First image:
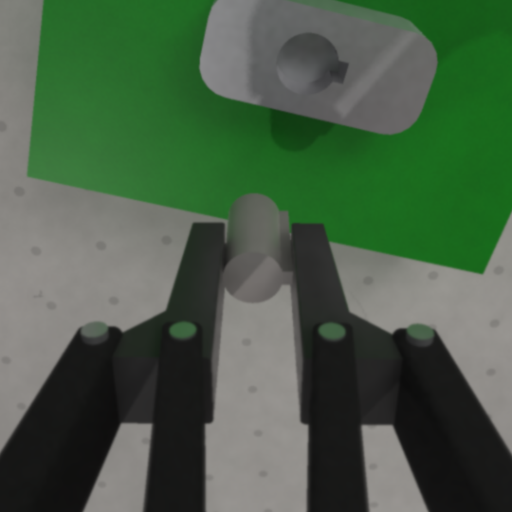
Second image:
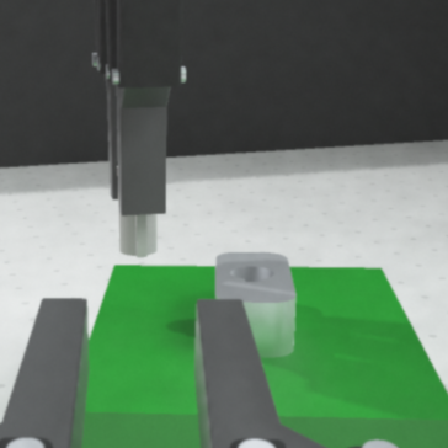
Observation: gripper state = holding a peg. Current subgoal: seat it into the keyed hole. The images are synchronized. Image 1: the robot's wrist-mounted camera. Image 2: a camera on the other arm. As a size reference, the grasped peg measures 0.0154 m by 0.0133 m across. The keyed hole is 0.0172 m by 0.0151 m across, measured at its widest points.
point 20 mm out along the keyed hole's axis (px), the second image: [253, 216]
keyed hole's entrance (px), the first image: [307, 64]
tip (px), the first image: [253, 216]

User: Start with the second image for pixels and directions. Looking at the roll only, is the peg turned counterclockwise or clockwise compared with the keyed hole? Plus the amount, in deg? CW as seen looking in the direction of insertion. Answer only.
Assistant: counterclockwise, 13 degrees
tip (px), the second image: [138, 250]
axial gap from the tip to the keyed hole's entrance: 6.6 mm
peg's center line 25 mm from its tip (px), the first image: [253, 266]
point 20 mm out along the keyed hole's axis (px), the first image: [313, 88]

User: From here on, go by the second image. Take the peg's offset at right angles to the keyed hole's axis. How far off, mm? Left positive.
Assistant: 39.8 mm
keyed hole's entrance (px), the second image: [252, 273]
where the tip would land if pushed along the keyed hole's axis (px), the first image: [254, 205]

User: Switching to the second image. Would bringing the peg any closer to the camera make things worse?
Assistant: No

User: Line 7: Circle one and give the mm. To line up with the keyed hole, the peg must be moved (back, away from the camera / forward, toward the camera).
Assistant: Forward, toward the camera, 4.6 mm
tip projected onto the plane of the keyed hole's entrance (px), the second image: [138, 268]
